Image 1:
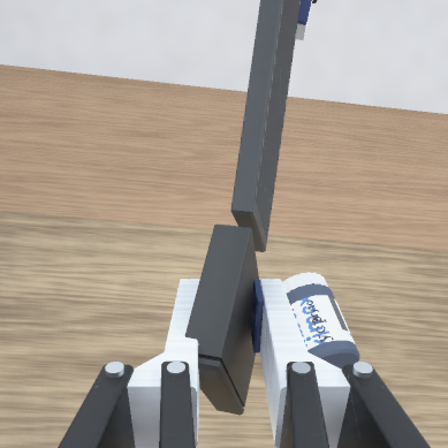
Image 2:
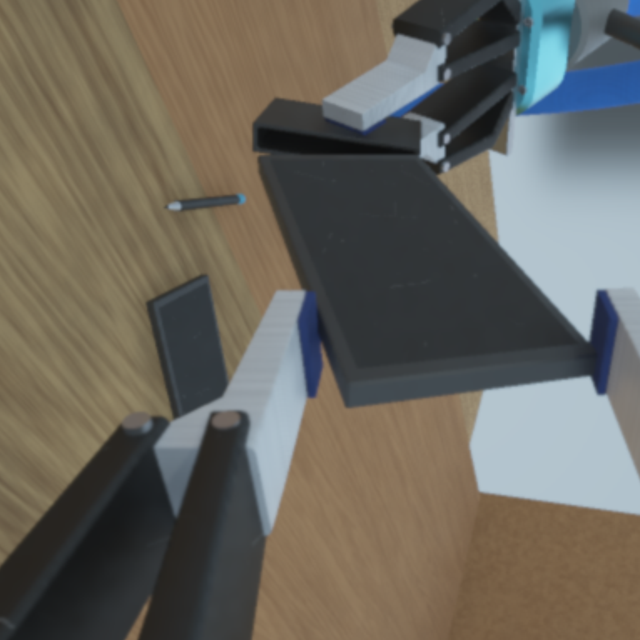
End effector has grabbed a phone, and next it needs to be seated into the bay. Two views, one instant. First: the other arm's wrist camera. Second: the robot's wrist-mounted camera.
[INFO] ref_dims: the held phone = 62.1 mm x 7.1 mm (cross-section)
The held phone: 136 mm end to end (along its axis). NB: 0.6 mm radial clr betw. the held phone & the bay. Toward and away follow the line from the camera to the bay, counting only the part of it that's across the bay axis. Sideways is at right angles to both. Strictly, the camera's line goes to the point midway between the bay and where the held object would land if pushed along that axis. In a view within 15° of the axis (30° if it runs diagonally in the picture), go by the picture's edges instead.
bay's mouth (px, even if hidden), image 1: [243, 276]
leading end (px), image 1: [250, 235]
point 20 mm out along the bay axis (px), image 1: [254, 230]
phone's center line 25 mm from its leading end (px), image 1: [260, 170]
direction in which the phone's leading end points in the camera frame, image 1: [-0.14, 0.99, -0.01]
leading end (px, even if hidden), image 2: [341, 163]
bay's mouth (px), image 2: [336, 150]
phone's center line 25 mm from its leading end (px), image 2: [357, 188]
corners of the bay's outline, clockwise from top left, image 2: [256, 127], [416, 152], [413, 172], [256, 148]
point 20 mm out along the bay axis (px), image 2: [330, 165]
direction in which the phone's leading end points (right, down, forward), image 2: [-0.33, -0.57, 0.75]
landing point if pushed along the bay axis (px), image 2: [345, 151]
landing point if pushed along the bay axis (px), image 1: [242, 271]
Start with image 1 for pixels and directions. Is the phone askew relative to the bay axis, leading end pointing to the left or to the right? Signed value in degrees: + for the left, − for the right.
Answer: -5
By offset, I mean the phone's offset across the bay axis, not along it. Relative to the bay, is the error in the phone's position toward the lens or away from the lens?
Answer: Toward the lens
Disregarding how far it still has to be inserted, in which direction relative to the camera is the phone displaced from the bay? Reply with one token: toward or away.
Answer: toward
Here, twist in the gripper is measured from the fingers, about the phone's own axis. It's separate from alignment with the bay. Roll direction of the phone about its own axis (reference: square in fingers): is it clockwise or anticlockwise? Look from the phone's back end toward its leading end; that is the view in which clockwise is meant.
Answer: clockwise
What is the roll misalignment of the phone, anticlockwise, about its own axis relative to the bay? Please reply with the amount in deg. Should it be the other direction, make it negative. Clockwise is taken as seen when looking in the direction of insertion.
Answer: 3
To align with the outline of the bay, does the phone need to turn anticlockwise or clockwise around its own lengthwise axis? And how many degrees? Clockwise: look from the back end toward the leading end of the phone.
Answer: 3 deg clockwise
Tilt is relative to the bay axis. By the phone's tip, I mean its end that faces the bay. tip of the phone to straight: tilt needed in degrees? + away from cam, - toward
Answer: -19°
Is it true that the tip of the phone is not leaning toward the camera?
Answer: Yes
